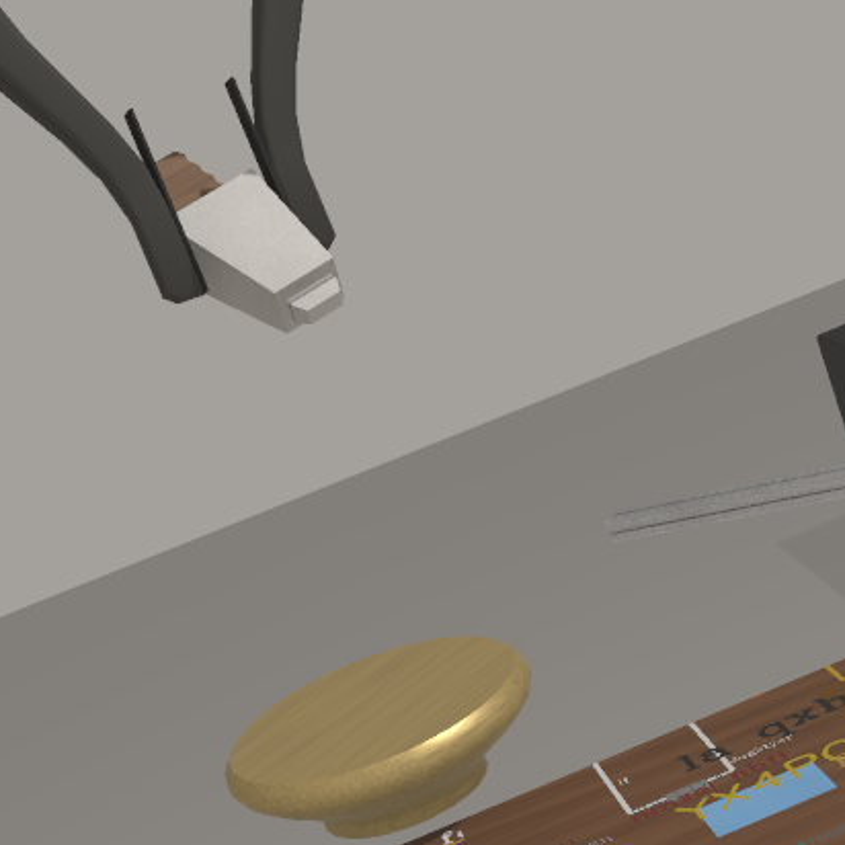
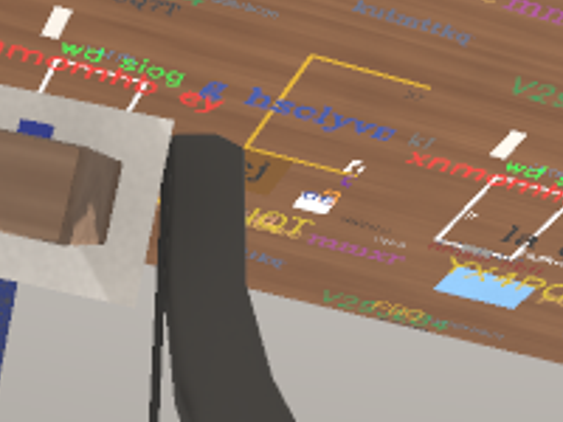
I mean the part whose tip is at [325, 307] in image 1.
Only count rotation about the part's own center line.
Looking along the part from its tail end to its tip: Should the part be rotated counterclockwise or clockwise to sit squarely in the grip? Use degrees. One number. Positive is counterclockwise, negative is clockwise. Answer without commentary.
11
